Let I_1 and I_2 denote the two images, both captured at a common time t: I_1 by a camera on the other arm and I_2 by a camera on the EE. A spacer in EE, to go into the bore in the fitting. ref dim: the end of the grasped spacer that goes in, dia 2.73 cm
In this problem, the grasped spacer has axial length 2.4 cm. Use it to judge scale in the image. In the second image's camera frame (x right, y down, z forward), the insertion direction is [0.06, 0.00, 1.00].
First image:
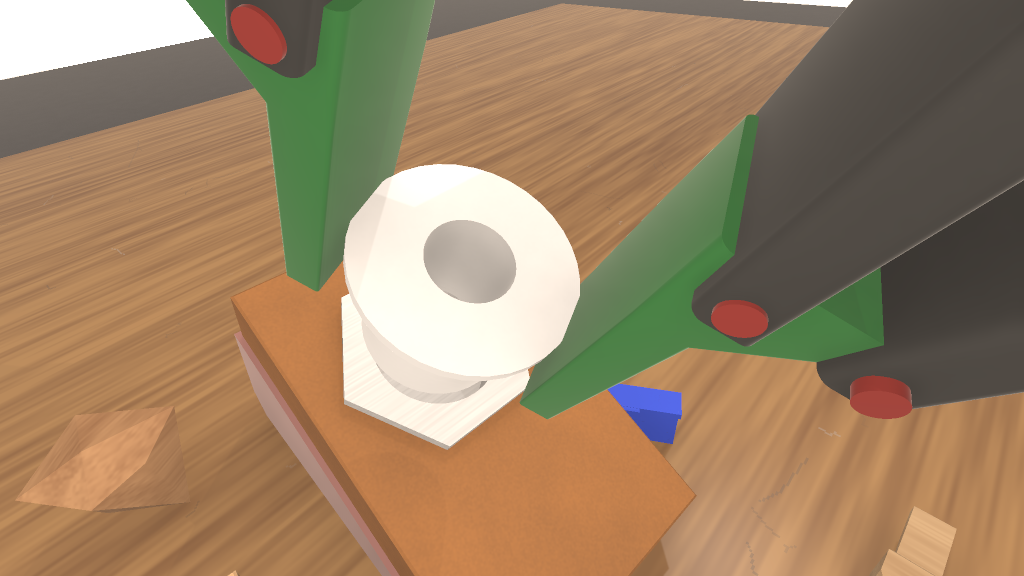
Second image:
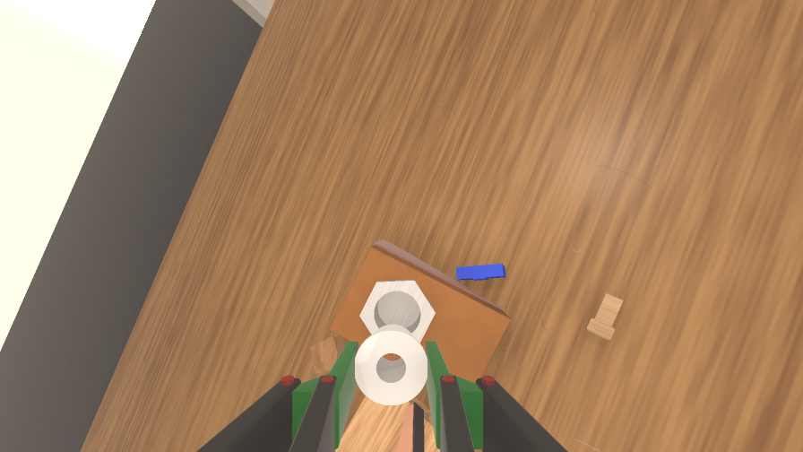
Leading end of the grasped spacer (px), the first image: (436, 323)
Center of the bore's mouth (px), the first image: (437, 341)
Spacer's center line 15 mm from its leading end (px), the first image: (456, 287)
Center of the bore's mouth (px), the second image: (397, 314)
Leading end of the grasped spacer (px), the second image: (392, 348)
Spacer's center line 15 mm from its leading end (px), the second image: (391, 359)
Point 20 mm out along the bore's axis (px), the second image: (394, 324)
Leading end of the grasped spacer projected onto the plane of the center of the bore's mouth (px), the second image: (396, 330)
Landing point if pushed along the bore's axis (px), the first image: (415, 377)

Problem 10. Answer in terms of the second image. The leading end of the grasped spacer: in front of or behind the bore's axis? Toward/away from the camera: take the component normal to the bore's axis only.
Behind

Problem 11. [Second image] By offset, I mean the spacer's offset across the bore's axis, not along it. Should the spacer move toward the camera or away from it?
toward

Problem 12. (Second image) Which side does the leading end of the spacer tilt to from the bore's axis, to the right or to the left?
Left

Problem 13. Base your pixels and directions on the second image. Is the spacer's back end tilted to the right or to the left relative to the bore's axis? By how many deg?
4° right

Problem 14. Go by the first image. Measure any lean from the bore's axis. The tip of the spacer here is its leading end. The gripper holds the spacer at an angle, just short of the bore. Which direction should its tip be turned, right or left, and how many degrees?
Right, 4 degrees

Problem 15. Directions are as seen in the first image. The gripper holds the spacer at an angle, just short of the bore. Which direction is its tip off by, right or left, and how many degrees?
Left, 4 degrees

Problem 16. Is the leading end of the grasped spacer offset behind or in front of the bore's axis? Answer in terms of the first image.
In front

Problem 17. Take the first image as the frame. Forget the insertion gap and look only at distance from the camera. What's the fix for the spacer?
Move it away from the camera.
